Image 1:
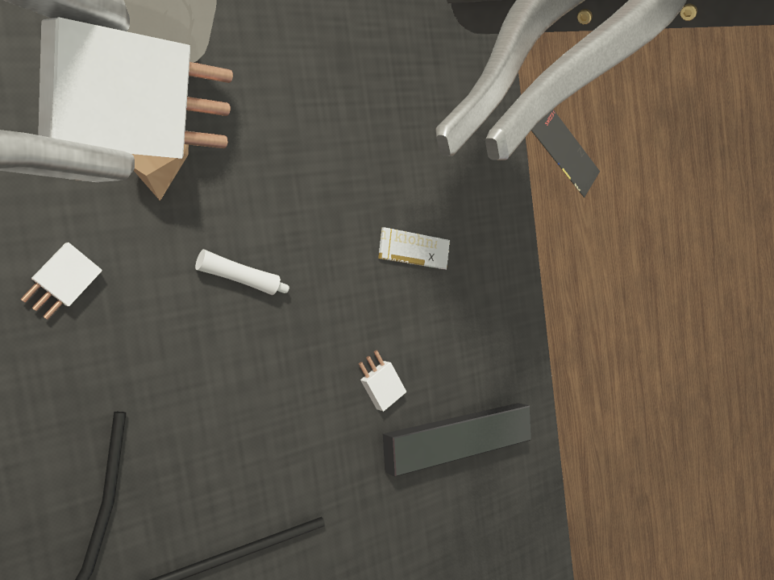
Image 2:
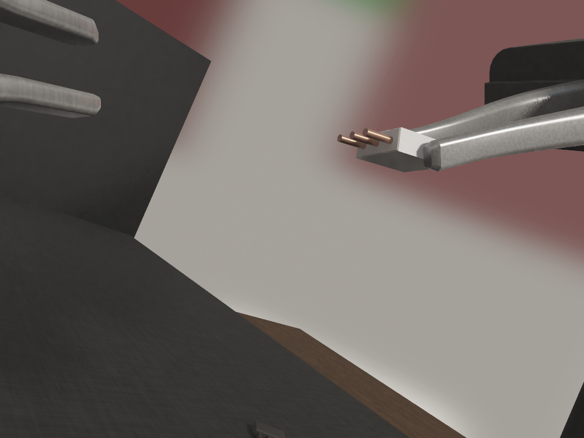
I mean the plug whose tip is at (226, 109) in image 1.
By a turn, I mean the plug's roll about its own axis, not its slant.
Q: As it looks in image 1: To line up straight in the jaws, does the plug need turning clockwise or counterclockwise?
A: counterclockwise

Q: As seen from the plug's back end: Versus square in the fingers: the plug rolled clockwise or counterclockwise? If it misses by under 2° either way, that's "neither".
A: clockwise

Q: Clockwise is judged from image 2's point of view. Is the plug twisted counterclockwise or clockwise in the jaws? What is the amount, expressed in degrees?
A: 12.0° counterclockwise
